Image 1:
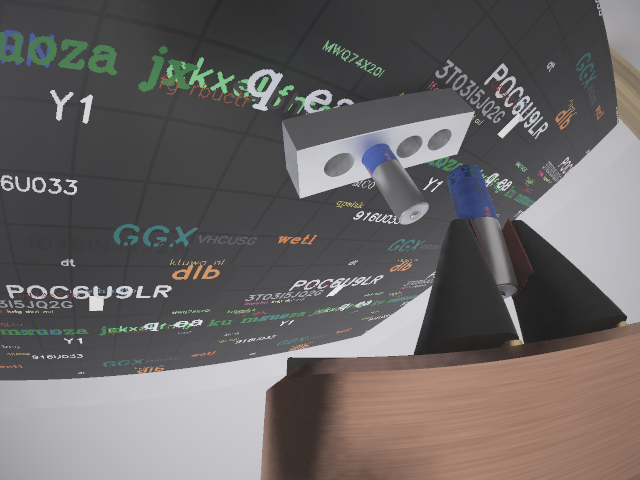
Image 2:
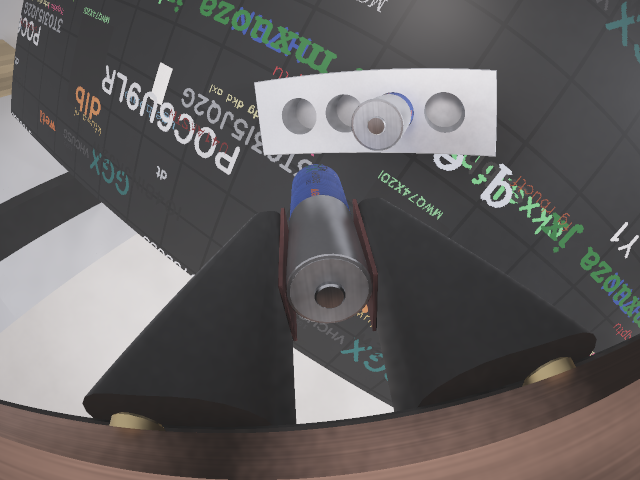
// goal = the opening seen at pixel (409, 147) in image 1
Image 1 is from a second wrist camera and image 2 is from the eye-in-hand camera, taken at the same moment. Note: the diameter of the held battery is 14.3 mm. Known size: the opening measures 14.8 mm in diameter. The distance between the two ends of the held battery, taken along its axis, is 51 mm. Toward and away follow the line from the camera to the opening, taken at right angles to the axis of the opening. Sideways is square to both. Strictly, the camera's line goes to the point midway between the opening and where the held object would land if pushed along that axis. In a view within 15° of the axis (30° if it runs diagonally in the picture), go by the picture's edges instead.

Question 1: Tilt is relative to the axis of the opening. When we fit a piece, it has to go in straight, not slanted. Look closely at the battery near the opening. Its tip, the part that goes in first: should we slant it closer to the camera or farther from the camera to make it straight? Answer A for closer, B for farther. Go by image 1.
A
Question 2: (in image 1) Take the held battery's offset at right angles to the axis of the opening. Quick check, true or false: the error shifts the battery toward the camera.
True
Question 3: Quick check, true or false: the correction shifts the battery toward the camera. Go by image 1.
False
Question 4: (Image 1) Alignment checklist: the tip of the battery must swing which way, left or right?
left
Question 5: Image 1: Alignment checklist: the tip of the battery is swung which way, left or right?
right
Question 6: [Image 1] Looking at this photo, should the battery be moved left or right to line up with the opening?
It should be moved left.
